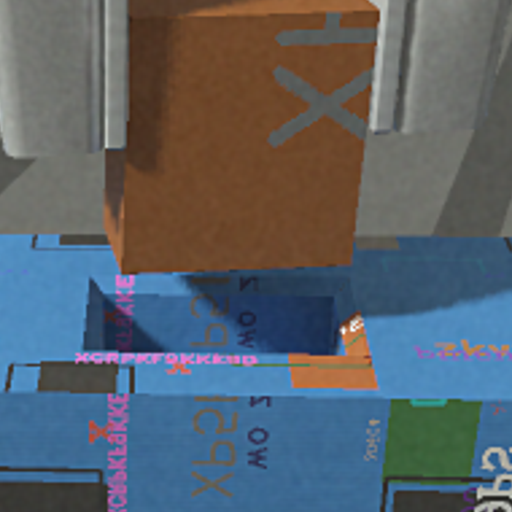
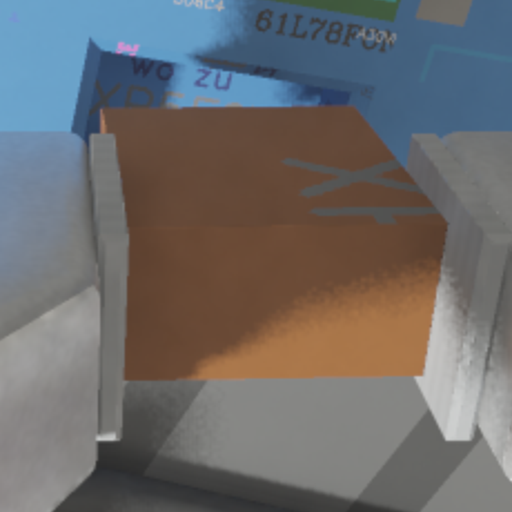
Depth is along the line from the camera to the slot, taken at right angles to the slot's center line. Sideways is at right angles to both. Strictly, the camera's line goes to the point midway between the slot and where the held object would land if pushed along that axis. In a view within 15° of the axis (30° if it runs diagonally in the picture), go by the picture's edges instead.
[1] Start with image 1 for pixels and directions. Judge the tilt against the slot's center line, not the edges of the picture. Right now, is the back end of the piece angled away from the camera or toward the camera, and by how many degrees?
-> Away from the camera, 2 degrees
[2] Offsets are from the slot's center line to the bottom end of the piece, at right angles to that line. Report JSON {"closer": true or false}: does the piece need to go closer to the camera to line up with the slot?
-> {"closer": true}
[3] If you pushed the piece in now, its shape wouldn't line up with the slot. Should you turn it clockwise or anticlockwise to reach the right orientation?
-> Turn it clockwise.
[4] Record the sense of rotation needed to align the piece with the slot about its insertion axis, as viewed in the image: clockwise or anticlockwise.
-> clockwise
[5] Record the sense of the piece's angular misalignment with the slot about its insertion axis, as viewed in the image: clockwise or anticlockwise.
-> anticlockwise
